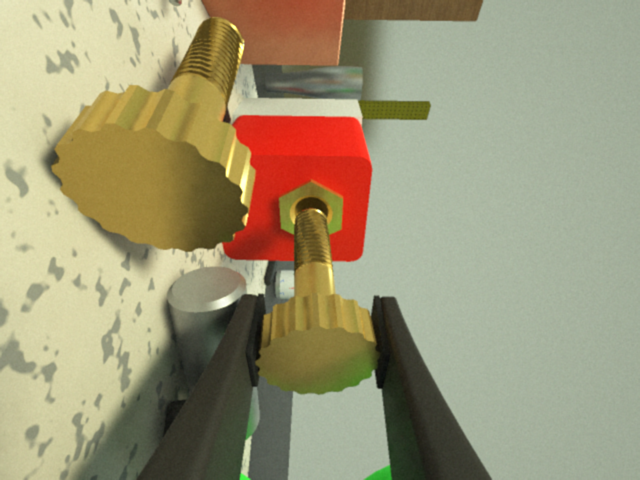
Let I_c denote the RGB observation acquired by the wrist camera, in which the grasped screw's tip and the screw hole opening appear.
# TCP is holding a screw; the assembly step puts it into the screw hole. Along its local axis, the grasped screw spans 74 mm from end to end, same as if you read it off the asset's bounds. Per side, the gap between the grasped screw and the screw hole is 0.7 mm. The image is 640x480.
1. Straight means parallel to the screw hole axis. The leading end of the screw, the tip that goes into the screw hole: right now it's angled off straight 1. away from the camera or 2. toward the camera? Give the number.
2
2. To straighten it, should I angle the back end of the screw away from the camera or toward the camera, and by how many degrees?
Toward the camera, 2.6 degrees
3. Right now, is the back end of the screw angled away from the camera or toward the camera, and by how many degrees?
Away from the camera, 2.6 degrees
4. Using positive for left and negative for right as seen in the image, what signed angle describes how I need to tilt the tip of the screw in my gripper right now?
-3.8°
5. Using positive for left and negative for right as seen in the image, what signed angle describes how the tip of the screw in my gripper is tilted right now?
3.8°
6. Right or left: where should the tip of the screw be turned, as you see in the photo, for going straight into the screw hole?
right
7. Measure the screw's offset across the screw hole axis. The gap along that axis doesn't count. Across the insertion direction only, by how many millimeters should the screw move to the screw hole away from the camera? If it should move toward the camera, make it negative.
+2.7 mm
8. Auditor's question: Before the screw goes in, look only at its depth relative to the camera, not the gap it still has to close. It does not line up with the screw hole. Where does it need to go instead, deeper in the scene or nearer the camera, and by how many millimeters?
Deeper in the scene, 2.7 mm
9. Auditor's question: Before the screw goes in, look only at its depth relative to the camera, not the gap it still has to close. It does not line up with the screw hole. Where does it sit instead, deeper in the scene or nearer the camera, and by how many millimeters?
Nearer the camera, 2.7 mm
